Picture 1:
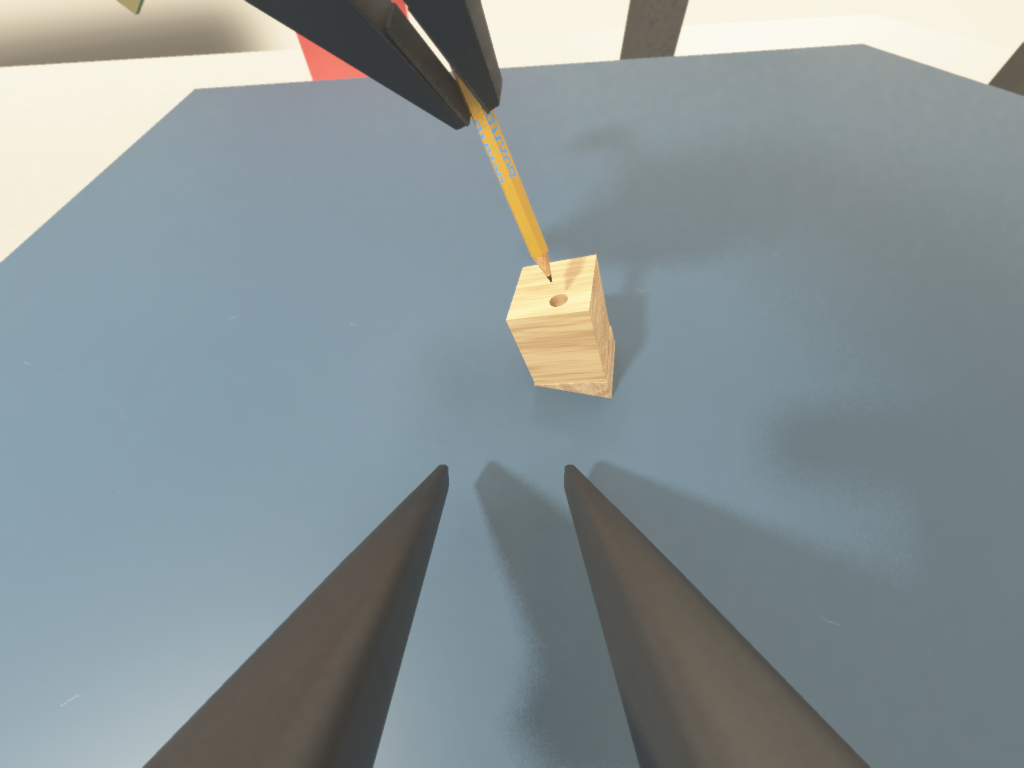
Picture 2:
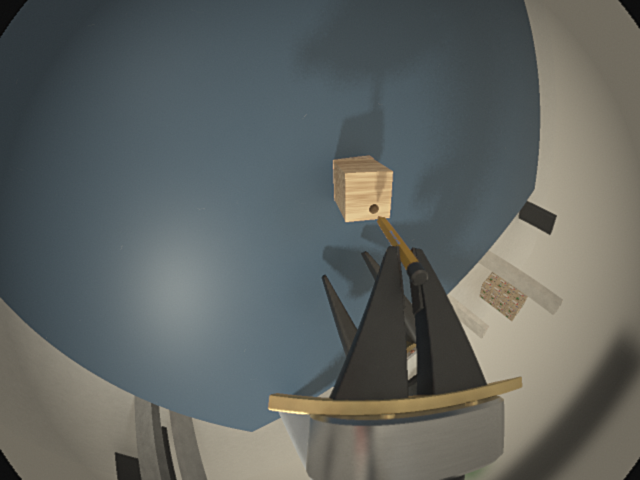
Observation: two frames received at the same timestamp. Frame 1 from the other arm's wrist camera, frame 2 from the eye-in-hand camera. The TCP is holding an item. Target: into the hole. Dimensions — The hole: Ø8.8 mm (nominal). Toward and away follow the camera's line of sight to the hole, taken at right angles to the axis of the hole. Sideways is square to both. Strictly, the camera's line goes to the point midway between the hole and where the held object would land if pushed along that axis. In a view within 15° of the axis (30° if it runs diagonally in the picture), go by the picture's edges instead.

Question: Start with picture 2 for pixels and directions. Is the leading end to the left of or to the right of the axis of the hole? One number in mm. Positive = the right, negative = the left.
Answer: -1.0
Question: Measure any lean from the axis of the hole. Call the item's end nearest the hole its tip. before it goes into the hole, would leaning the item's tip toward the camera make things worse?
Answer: no
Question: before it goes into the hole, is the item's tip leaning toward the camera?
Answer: no
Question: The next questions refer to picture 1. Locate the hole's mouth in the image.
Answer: (558, 300)
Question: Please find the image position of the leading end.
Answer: (551, 281)
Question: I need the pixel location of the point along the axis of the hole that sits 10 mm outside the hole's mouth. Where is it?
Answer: (553, 282)
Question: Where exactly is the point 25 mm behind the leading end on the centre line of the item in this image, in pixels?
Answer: (528, 226)
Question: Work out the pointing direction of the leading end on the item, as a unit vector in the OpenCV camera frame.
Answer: [0.43, 0.72, 0.54]
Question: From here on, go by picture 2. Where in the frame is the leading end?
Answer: (378, 216)
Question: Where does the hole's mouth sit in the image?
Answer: (374, 209)
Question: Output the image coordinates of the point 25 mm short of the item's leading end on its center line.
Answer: (385, 226)
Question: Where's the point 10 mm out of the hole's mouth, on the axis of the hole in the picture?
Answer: (378, 214)
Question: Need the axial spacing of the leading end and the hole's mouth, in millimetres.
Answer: 11.3
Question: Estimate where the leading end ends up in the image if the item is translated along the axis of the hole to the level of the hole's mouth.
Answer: (373, 210)
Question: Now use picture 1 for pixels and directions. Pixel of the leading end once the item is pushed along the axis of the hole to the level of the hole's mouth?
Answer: (557, 302)
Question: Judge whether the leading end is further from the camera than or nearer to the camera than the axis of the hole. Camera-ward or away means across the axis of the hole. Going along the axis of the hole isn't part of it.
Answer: Nearer
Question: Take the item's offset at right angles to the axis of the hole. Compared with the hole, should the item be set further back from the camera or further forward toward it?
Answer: Further back
